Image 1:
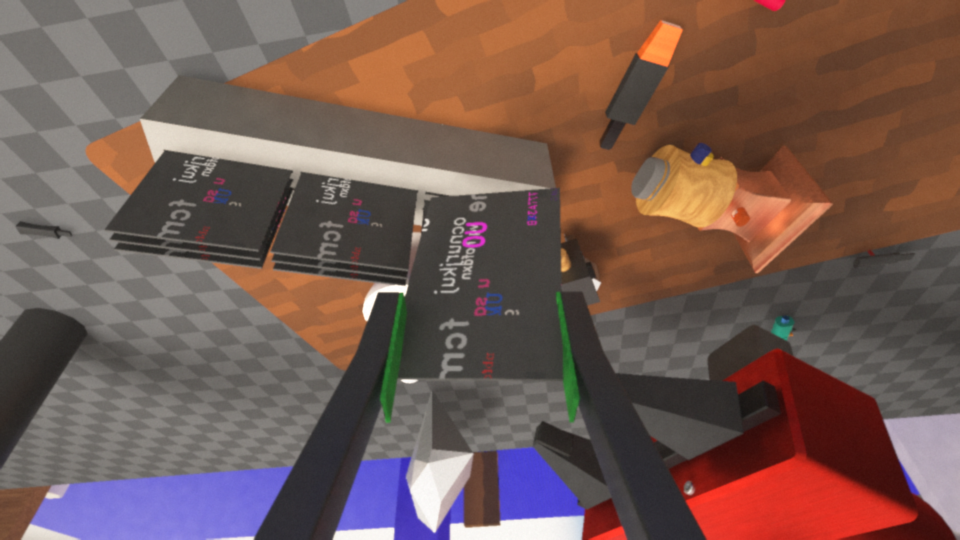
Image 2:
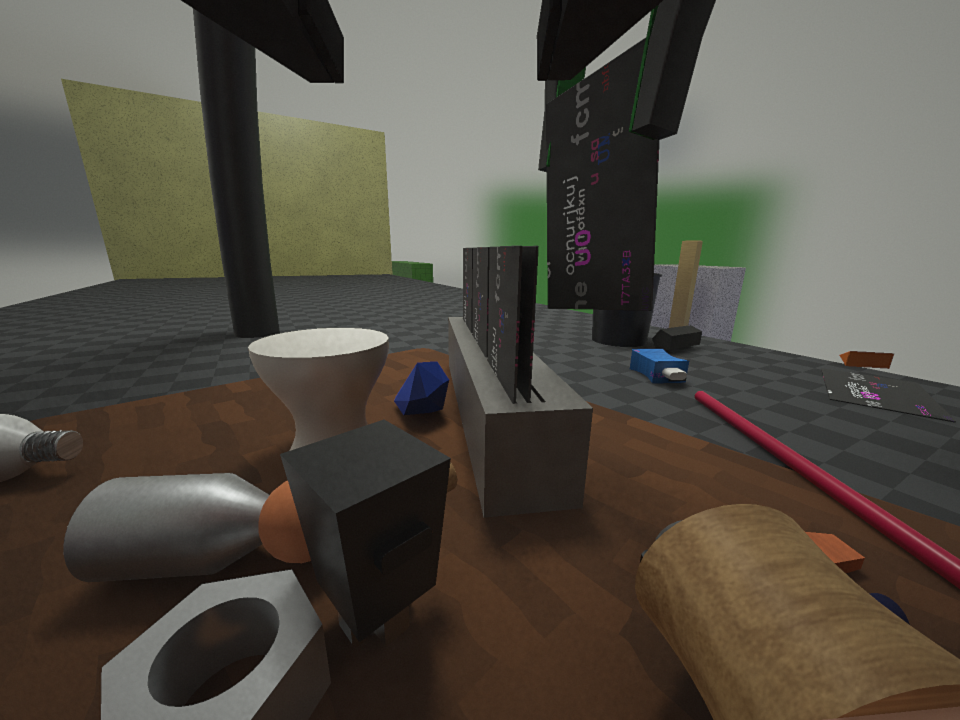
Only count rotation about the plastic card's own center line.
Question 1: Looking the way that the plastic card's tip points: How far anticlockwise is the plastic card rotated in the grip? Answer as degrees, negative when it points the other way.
10
